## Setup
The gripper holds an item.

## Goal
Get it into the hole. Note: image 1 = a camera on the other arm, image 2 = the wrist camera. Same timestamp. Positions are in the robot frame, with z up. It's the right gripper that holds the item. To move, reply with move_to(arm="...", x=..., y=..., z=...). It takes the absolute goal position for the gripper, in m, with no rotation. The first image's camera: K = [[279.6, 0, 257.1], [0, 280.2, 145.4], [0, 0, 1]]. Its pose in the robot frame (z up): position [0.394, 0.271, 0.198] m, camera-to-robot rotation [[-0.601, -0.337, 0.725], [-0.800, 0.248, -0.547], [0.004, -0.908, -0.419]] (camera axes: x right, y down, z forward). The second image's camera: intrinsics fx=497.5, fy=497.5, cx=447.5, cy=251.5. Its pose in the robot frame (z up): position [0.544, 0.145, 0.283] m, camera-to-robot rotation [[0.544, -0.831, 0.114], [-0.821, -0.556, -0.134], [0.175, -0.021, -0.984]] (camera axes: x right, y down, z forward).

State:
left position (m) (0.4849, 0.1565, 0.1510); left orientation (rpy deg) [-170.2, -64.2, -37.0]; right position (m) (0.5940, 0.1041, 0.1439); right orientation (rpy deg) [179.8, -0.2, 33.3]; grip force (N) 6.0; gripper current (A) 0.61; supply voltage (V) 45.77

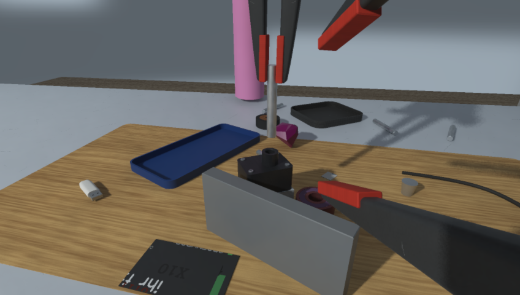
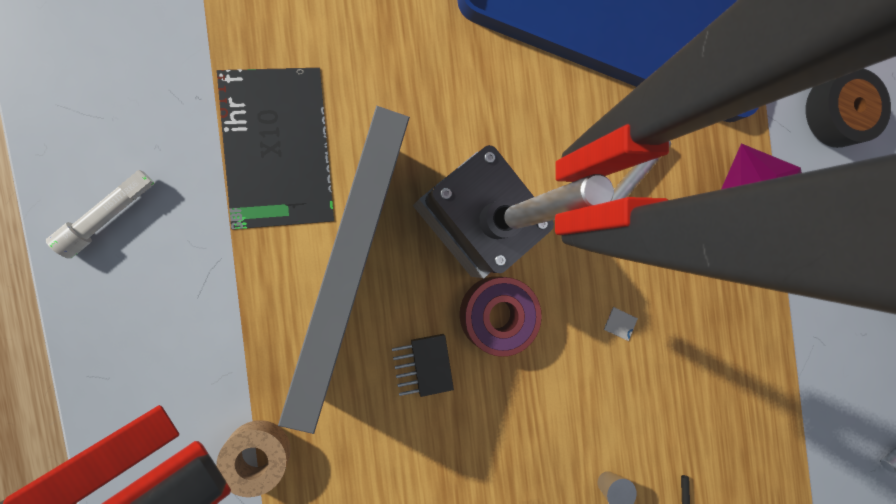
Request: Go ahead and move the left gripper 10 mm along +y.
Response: move_to(arm="left", x=0.4849, y=0.1665, z=0.1510)
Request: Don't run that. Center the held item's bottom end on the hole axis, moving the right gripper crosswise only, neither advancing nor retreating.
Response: move_to(arm="right", x=0.5957, y=0.1038, z=0.1439)
